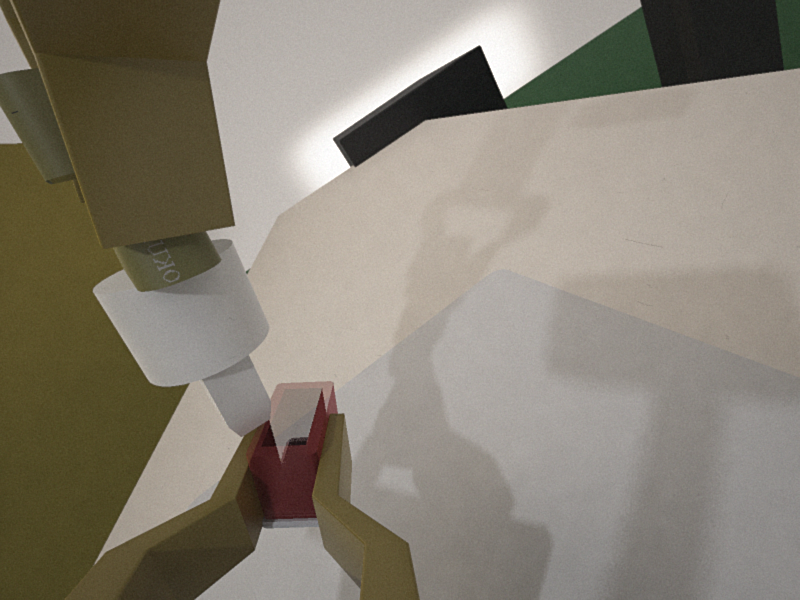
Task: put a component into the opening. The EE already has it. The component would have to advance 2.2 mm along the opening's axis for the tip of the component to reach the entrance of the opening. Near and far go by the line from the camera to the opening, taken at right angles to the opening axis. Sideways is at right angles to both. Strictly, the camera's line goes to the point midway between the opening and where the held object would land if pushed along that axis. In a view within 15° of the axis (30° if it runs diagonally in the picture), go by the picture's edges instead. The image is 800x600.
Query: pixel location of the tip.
[245, 414]
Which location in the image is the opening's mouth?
[294, 414]
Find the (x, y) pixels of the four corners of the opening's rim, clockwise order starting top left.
[284, 389], [322, 387], [305, 445], [260, 446]
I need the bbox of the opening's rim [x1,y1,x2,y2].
[260, 387, 322, 446]
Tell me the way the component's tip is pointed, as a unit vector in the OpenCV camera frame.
[0.24, 0.88, 0.41]
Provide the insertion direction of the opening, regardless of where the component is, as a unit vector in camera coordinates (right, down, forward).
[0.05, 0.90, 0.43]
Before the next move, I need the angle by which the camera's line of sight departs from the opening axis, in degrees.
51°
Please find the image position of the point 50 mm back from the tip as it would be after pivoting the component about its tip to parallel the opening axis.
[199, 250]
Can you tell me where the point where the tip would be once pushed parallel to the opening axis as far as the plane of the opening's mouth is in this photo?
[247, 420]
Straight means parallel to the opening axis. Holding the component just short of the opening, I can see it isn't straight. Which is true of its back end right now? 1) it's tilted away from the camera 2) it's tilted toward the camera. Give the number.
1
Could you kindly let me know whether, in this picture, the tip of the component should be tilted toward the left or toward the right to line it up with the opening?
The tip should be tilted toward the left.
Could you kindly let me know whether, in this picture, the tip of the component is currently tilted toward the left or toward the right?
The tip is tilted toward the right.
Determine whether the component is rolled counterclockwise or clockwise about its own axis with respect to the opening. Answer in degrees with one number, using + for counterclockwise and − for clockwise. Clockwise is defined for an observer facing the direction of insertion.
39
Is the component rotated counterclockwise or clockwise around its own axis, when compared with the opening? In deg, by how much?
counterclockwise, 39°
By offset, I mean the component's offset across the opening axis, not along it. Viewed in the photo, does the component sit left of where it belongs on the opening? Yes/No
Yes
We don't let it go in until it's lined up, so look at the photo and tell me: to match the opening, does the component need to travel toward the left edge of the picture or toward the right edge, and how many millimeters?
Toward the right edge, 12.9 mm
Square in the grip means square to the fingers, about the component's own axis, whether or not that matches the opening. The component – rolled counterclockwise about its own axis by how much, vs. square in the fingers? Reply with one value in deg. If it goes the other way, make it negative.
1
